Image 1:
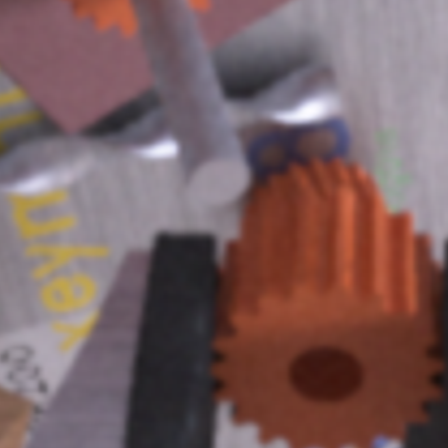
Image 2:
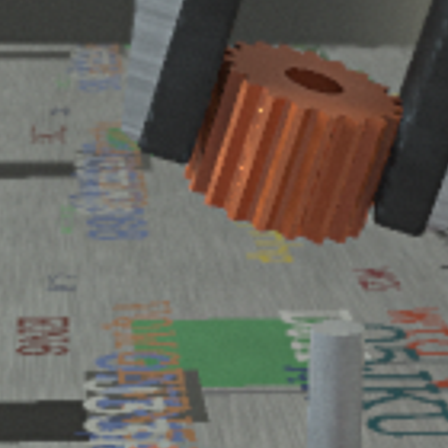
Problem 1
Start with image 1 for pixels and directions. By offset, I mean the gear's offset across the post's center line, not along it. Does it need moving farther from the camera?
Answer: No.
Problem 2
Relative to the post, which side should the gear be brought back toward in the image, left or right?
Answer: Left
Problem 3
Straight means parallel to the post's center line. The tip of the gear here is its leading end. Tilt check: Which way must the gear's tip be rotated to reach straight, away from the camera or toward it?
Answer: The tip must be rotated 12° toward the camera.
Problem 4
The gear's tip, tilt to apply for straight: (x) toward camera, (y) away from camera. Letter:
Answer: x
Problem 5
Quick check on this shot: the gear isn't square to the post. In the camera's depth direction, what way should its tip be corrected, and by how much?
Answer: Toward the camera, 12°
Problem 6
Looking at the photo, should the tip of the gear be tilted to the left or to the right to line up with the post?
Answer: To the left.
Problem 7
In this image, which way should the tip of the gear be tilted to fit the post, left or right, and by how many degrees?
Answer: Left, 14 degrees
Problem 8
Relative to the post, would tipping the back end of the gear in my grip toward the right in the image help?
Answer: Yes
